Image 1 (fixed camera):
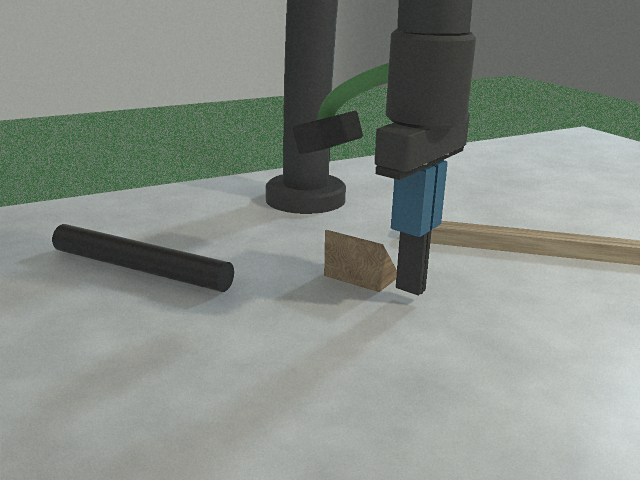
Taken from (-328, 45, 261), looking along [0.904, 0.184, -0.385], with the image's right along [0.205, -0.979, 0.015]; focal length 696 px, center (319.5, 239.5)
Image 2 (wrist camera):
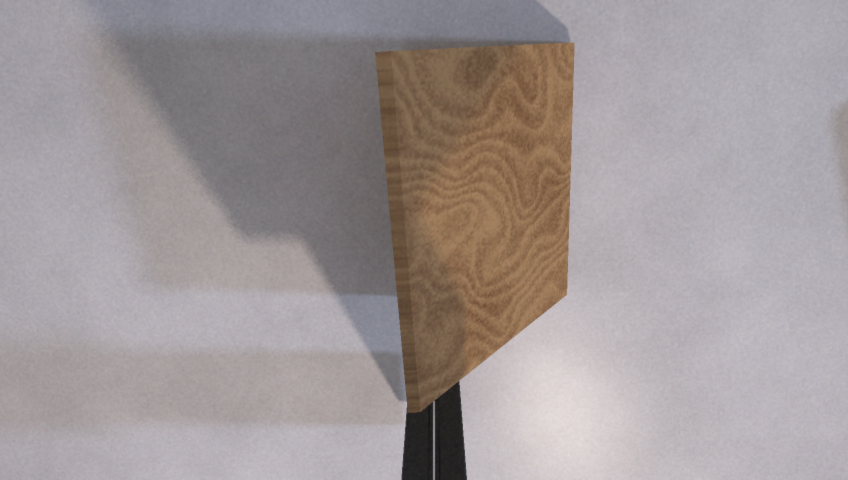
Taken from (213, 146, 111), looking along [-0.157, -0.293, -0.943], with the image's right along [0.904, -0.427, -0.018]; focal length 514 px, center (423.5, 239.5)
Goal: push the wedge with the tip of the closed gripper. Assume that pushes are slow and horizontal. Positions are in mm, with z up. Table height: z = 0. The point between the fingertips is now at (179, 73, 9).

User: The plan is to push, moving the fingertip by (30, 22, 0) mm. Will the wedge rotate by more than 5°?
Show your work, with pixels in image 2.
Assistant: The push goes from (434, 412) to (515, 289).
In image 2, it goes mostly up.
The center of mass is at (468, 199). Projected to the push's height, it's at (466, 191).
The push's line passes right of the center of mass.
Pushing up, right of the center of mass, turns it counterclockwise.
Answer: Yes

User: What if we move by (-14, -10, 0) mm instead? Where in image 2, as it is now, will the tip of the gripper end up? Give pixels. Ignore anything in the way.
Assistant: (399, 463)
